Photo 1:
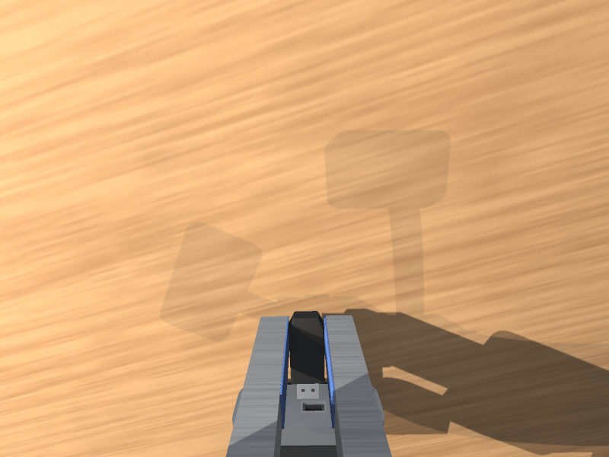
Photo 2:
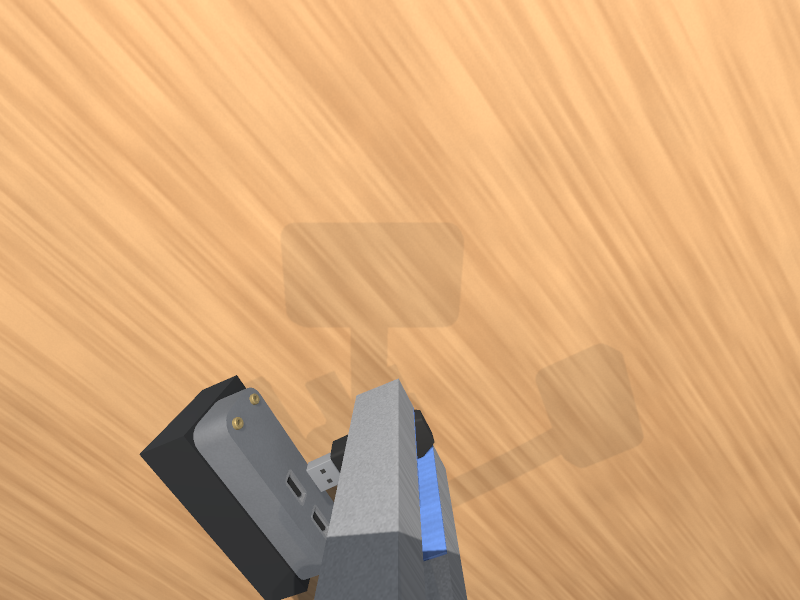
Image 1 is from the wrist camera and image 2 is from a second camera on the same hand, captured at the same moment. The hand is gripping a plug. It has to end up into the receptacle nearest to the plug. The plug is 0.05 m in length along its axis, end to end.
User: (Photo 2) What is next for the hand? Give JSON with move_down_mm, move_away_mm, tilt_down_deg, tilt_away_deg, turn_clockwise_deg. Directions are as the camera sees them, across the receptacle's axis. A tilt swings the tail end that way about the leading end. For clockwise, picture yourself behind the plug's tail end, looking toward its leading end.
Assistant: {"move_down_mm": 1.1, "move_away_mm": 3.1, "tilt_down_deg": 4, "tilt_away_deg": -3, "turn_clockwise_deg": 0}
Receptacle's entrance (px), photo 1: (313, 406)
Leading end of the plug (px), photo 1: (308, 395)
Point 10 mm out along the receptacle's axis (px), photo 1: (313, 393)
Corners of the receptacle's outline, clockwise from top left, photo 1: (302, 402), (324, 402), (324, 410), (302, 410)
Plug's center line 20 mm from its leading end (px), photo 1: (307, 364)
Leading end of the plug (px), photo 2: (314, 477)
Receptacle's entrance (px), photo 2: (296, 487)
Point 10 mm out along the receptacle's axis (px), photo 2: (317, 479)
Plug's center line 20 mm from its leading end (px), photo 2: (359, 456)
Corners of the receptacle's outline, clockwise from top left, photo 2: (290, 471), (305, 493), (302, 503), (286, 481)
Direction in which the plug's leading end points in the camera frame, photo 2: [-0.90, 0.43, 0.05]
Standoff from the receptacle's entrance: 10.5 mm
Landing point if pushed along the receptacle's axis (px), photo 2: (291, 486)
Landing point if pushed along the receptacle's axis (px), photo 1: (308, 409)
